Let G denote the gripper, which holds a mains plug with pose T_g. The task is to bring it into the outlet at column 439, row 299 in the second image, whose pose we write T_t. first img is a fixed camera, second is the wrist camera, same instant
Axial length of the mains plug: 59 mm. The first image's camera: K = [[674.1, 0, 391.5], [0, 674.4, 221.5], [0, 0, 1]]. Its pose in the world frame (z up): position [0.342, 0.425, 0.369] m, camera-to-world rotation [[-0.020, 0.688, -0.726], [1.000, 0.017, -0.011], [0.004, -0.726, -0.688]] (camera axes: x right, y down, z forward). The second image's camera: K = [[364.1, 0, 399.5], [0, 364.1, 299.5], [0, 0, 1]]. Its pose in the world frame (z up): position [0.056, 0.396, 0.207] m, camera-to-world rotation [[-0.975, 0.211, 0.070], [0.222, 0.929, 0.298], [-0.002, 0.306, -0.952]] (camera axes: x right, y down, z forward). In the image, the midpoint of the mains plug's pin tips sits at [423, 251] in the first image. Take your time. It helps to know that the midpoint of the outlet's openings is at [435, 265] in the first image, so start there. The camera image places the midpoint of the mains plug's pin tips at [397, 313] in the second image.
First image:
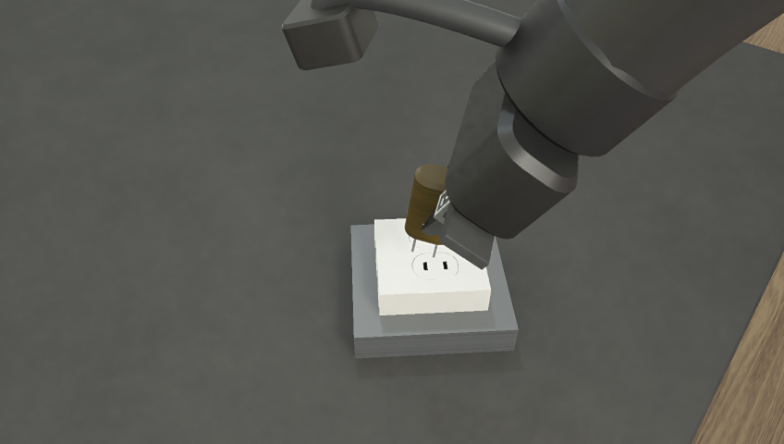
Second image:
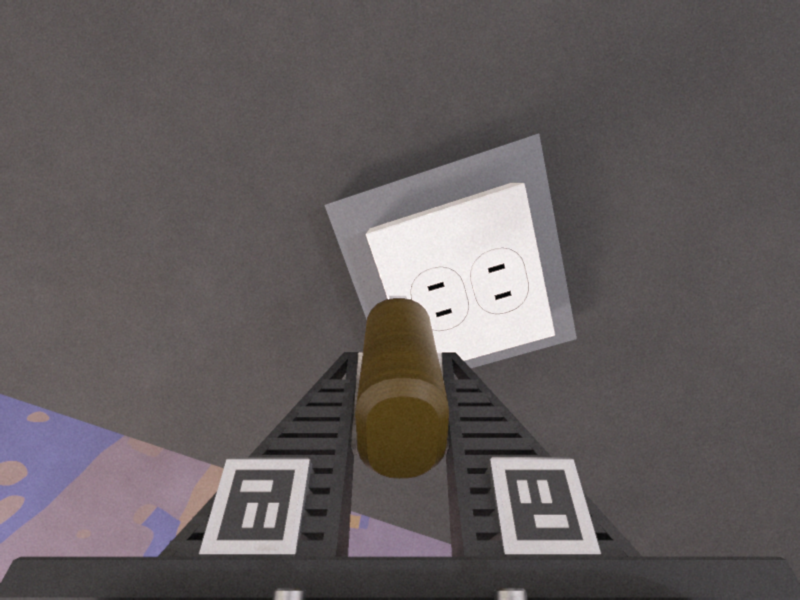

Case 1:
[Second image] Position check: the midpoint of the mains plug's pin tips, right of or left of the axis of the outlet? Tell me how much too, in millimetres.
Left, 17.3 mm
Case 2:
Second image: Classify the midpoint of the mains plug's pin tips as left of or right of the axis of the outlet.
Left
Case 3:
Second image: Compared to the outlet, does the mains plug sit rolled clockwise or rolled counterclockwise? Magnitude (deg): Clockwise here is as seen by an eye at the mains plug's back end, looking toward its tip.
Clockwise, 18 degrees
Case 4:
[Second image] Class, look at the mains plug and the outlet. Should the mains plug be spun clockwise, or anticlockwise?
anticlockwise
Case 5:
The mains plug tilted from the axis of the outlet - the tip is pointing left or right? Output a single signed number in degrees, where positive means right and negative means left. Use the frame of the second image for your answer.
0
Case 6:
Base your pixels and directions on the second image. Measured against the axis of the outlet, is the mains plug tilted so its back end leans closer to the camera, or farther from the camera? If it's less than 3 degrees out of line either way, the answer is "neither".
Farther
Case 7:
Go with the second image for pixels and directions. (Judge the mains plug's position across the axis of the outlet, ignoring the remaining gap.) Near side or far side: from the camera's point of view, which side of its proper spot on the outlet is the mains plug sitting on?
Near side
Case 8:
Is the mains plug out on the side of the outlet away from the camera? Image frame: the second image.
No
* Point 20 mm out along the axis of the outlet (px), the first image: [436, 243]
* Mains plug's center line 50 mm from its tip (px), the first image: [439, 187]
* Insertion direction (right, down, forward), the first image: [0.00, 0.73, 0.69]
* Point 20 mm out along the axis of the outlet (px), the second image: [445, 315]
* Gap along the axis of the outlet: 30.2 mm
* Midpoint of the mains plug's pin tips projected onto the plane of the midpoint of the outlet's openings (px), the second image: [398, 289]
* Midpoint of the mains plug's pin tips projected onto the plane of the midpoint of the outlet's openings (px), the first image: [422, 285]
